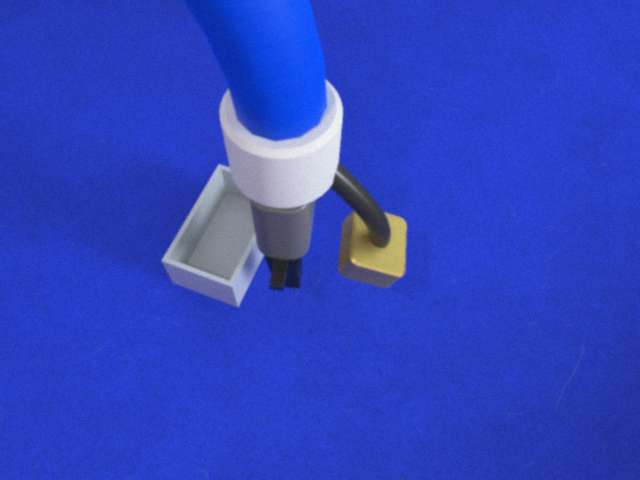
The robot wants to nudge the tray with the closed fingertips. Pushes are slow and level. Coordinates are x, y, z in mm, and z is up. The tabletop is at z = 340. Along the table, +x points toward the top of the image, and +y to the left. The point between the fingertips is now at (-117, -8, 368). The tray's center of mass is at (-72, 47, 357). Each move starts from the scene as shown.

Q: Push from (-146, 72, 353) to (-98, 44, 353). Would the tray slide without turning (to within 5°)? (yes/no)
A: no

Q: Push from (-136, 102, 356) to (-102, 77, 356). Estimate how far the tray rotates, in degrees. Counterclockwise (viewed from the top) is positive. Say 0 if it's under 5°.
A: 0

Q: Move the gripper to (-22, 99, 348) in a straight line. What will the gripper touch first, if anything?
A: The tray

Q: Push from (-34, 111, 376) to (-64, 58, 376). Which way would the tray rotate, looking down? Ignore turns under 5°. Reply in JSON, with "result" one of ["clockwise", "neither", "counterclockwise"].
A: {"result": "neither"}
